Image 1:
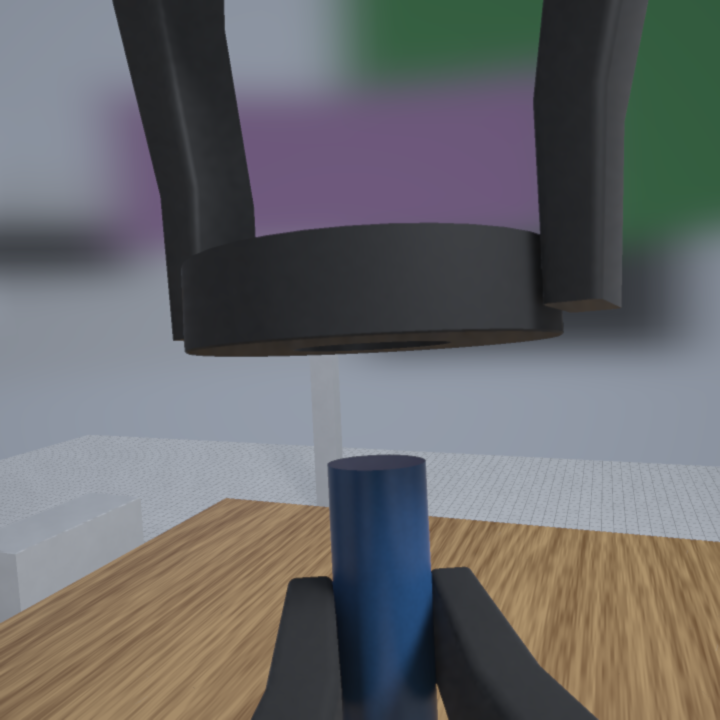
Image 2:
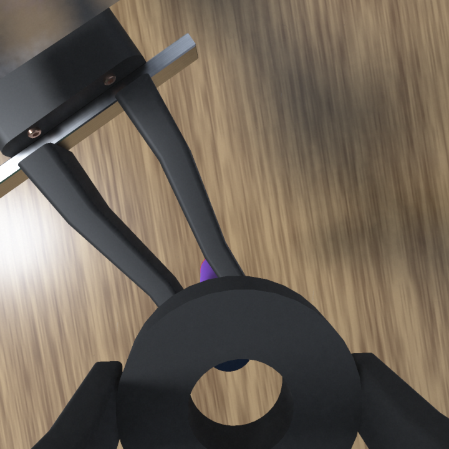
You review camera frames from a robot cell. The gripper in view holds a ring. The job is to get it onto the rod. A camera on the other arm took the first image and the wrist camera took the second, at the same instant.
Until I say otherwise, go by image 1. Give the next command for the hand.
It's lined up and straight, so slide it straight on.
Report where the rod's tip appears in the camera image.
[376, 461]
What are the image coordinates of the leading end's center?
[372, 346]
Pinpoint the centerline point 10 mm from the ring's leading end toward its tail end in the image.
[369, 287]
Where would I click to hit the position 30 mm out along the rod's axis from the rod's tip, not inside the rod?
[367, 279]
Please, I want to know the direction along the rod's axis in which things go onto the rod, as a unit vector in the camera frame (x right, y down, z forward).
[0.05, 1.00, -0.01]
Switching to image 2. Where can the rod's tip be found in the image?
[228, 348]
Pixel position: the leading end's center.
[235, 381]
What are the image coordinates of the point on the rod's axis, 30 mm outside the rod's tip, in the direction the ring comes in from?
[236, 397]
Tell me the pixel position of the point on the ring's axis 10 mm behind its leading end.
[239, 402]
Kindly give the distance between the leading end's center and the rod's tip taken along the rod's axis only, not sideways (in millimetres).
19.0 mm
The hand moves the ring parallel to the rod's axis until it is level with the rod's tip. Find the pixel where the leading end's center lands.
[230, 352]
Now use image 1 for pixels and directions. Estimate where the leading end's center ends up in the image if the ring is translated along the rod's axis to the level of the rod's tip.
[377, 460]
